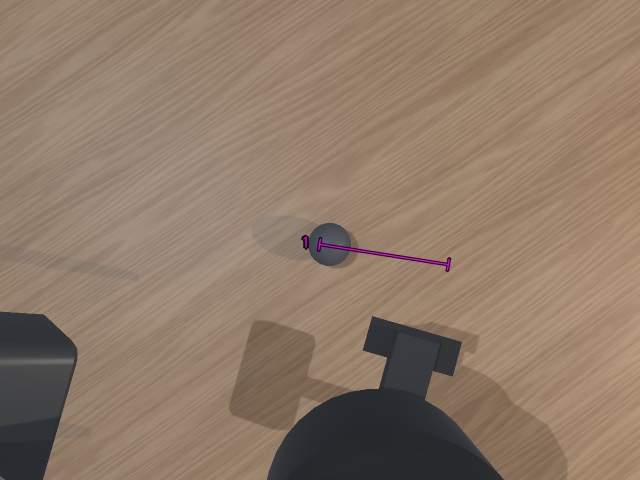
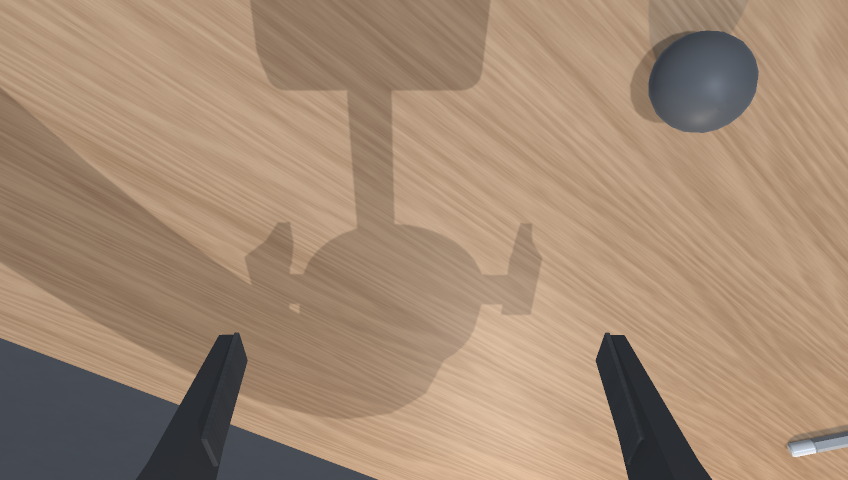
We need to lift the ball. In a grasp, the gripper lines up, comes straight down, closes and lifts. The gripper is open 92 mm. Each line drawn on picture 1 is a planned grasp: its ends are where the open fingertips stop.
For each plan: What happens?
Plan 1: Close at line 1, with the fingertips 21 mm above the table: A finger hits the ball on the way in.
